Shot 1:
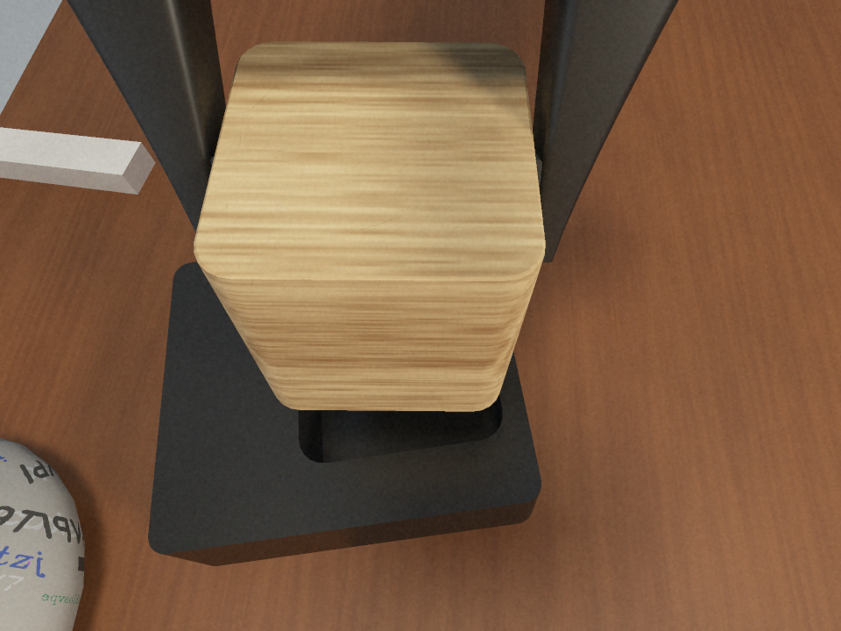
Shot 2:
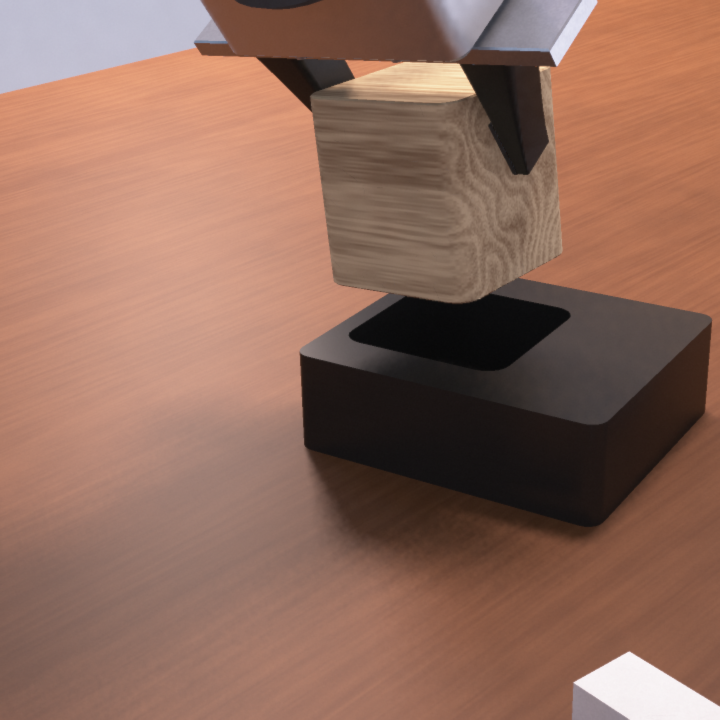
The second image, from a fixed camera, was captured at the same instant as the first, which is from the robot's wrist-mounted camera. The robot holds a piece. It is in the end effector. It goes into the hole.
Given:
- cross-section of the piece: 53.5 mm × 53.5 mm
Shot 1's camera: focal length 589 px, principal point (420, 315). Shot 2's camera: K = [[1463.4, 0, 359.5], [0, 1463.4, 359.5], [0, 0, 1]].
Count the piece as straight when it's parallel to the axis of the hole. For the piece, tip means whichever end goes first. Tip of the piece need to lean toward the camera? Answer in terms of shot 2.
No

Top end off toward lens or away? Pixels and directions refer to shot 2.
away

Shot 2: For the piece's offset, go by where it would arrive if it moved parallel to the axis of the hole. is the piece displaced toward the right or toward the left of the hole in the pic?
toward the left

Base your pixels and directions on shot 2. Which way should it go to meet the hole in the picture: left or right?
Right

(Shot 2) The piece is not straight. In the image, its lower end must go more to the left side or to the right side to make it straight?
left

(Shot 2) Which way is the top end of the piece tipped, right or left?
It's tipped left.

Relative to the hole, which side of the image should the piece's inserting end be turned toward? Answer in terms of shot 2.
Left

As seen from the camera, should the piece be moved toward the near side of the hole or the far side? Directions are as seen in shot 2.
far

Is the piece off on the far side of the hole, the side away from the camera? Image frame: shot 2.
No

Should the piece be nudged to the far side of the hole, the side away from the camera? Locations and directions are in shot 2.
Yes
